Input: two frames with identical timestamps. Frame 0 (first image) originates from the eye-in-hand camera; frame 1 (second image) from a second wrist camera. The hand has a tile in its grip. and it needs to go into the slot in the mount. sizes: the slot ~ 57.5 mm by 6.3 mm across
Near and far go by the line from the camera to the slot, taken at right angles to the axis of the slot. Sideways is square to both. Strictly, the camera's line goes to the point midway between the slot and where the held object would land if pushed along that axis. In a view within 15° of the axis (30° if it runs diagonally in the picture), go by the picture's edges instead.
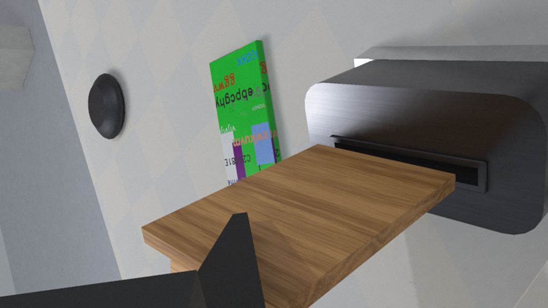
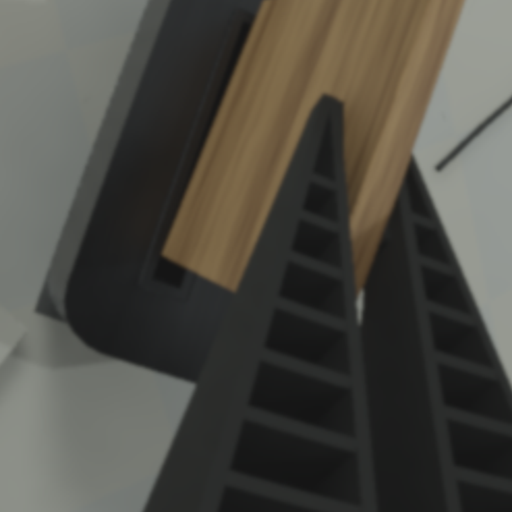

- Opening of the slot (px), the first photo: (397, 161)
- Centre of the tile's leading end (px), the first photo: (378, 163)
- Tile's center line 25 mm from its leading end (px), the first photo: (335, 189)
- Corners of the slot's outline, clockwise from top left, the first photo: (334, 142), (478, 168), (478, 186), (336, 156)
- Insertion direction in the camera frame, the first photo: [0.71, -0.37, 0.60]
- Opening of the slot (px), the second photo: (211, 153)
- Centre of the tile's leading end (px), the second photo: (224, 130)
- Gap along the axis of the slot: 4.3 mm
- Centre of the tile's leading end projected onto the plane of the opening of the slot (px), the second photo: (219, 131)
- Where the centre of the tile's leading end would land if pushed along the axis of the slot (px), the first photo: (385, 159)

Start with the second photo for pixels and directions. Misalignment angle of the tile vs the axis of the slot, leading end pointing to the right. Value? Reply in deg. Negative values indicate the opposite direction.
-3

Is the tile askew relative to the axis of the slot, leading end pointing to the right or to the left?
Left

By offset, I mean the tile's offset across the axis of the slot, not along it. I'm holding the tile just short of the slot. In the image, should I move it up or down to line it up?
down

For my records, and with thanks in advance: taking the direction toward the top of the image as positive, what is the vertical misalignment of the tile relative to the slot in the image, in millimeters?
+4.7 mm

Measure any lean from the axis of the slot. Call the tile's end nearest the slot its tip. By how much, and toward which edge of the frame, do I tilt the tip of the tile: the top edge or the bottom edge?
2° toward the bottom edge

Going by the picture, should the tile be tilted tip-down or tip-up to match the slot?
tip-down

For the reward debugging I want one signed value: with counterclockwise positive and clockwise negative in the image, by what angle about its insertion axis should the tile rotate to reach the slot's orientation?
2°

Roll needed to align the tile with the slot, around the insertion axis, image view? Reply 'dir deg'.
ccw 2

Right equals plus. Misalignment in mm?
1.6 mm

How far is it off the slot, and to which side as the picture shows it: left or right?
1.6 mm to the right
